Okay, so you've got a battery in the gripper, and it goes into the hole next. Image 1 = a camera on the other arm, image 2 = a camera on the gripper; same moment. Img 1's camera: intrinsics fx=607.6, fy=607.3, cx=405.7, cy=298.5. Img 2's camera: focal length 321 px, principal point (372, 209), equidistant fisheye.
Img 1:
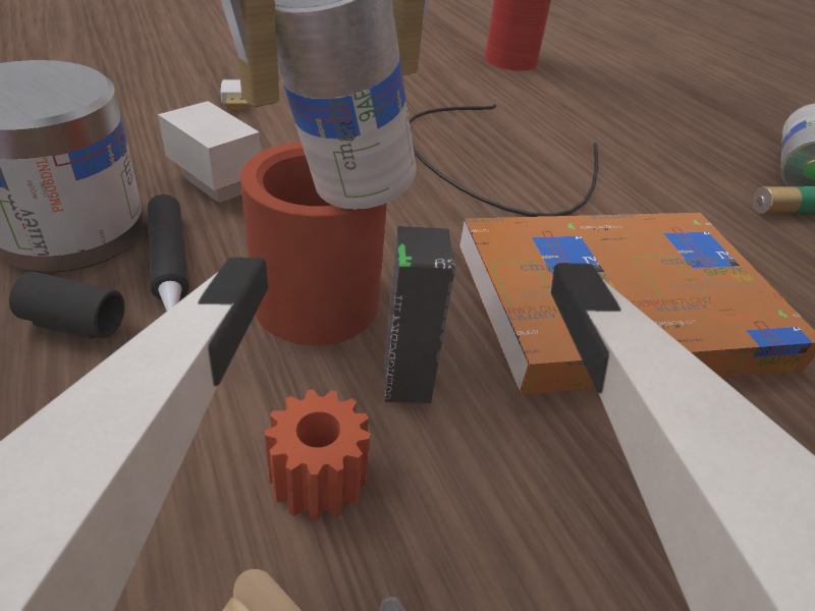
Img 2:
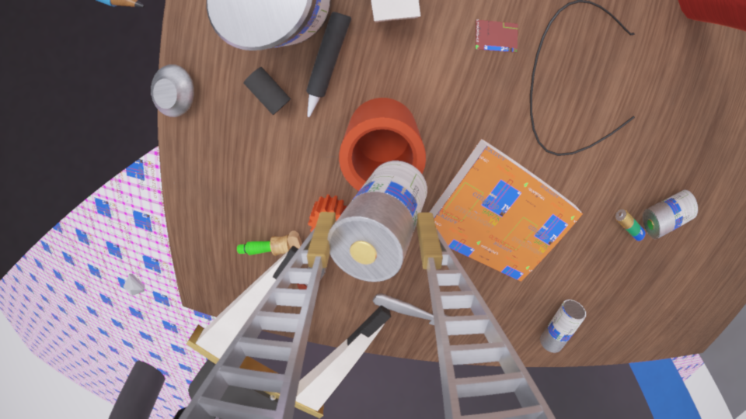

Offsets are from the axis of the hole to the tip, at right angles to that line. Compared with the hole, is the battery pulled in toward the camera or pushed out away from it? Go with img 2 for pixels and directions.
Pushed out

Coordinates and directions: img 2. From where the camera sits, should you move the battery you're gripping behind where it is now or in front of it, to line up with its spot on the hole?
In front

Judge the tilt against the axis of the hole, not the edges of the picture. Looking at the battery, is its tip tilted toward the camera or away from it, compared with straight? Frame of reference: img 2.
away

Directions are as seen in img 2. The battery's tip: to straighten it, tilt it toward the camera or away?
Toward, by 2°.
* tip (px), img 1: (365, 175)
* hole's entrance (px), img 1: (315, 174)
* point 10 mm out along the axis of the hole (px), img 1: (315, 147)
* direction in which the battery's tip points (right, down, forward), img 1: [0.13, 0.64, 0.76]
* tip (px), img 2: (398, 187)
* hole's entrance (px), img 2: (382, 159)
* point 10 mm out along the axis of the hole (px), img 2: (382, 167)
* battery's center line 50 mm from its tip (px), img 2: (371, 237)
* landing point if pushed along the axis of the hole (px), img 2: (398, 184)
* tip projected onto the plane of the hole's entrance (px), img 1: (364, 187)
